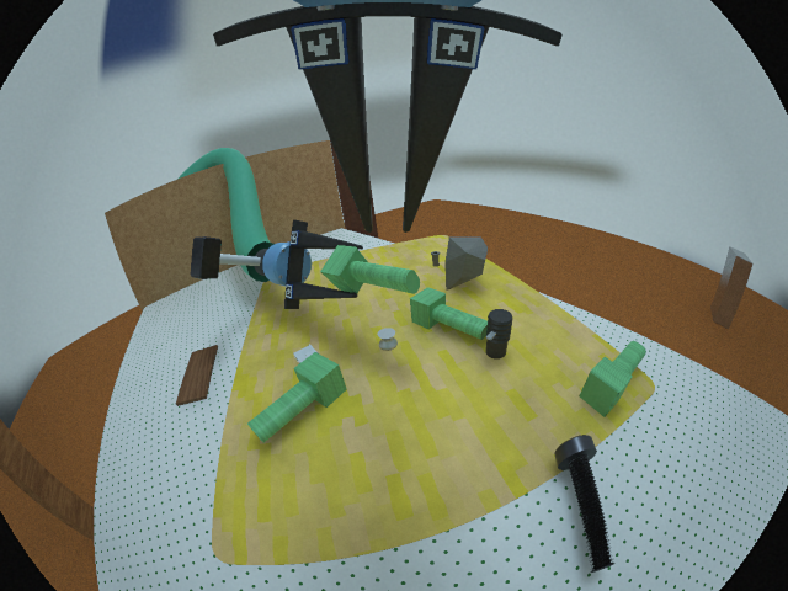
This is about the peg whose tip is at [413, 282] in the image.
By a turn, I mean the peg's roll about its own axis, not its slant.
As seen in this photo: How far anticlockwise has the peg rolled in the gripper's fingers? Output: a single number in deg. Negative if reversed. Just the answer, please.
-31

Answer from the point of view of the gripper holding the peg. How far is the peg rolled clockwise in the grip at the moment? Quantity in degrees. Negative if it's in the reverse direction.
-31

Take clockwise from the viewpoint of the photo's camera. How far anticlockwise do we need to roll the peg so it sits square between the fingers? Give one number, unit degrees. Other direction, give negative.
31

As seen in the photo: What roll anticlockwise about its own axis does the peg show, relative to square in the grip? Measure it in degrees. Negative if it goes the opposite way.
-31
